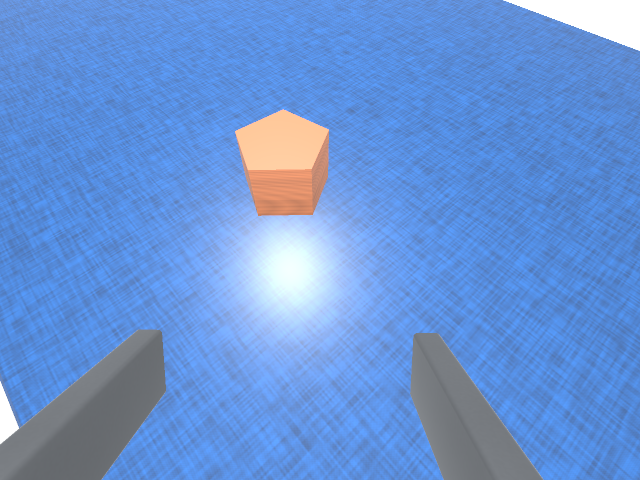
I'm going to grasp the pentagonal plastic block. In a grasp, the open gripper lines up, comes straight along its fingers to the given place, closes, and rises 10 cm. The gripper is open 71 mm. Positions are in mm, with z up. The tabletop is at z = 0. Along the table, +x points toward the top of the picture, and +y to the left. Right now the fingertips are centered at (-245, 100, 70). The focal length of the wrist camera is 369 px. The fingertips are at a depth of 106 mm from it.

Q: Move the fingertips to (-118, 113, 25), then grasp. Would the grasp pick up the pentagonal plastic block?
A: Yes.

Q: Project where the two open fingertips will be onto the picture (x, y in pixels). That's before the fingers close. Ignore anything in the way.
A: (220, 164) and (342, 165)

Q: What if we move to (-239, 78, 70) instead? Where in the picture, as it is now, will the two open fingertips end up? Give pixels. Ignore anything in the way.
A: (241, 339) and (481, 342)

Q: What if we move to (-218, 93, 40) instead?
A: (224, 313) and (403, 315)

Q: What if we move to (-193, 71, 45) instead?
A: (282, 255) and (450, 257)

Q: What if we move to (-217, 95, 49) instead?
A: (215, 302) and (403, 304)
